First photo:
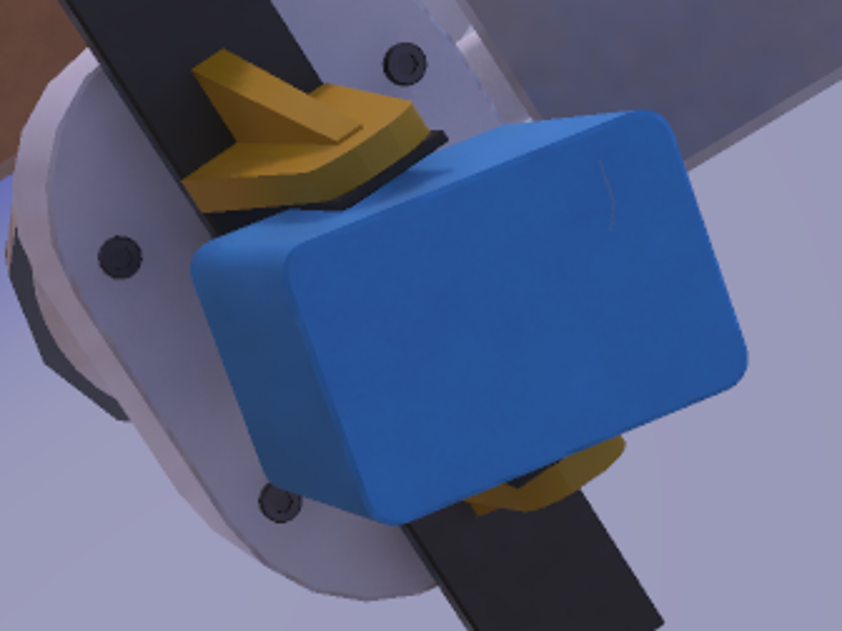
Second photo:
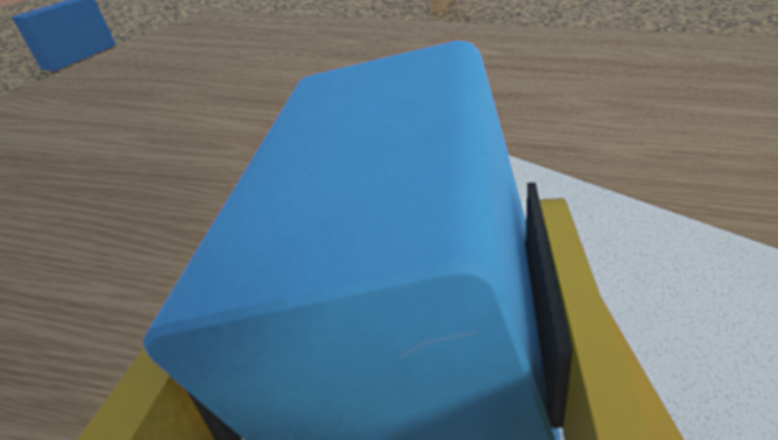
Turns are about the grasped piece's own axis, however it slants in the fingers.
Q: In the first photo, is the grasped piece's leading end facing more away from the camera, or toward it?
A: toward
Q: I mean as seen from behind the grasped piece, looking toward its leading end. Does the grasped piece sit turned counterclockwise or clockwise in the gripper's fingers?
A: counterclockwise
